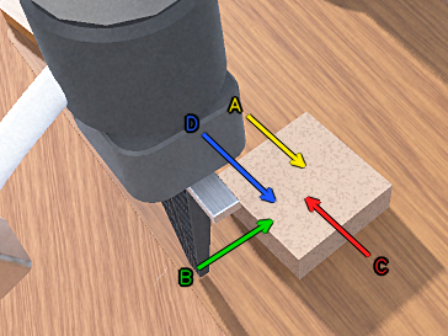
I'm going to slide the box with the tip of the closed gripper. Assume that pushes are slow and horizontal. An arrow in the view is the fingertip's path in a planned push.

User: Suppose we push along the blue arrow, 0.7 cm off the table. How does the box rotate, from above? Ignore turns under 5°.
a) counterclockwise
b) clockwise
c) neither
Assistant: a
